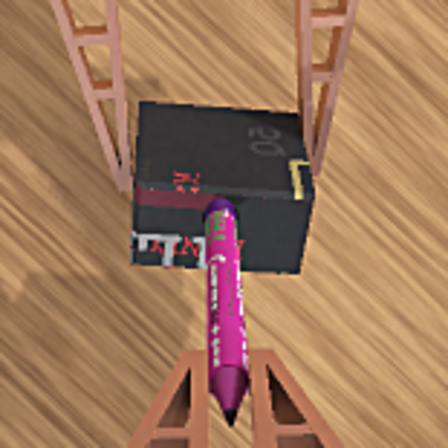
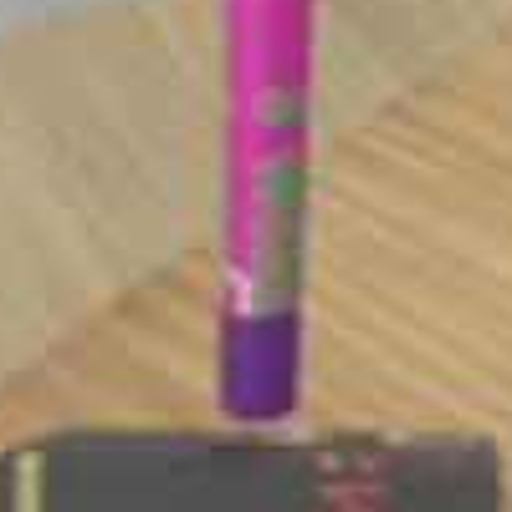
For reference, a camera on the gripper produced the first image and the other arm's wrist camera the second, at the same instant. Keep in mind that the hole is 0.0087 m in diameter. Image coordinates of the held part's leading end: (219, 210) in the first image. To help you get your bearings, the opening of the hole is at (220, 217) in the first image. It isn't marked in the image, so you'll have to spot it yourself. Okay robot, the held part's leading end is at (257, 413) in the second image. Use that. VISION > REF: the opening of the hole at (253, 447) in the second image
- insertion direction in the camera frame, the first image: [-0.02, -0.57, 0.82]
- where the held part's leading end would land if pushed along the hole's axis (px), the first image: (219, 202)
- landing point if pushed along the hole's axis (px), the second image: (257, 453)
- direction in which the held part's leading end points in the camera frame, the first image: [0.01, -0.33, 0.94]
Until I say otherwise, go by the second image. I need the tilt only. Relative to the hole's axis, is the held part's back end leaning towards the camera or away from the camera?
towards
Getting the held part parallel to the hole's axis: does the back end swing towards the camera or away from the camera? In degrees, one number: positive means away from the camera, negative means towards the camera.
15
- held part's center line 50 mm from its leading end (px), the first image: (224, 295)
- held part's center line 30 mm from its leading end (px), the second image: (267, 60)
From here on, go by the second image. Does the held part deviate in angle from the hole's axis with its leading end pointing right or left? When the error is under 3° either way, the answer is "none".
none
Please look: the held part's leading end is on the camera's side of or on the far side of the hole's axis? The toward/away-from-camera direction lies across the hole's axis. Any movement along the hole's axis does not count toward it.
camera's side
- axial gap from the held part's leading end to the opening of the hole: 3.5 mm
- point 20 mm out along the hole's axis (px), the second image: (254, 220)
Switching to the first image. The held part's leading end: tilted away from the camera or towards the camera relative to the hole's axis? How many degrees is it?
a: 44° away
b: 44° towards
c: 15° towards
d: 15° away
d
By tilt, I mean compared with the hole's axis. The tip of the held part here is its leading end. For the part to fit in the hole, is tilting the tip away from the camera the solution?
No
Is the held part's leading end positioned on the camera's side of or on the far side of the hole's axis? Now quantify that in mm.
camera's side, 4.5 mm
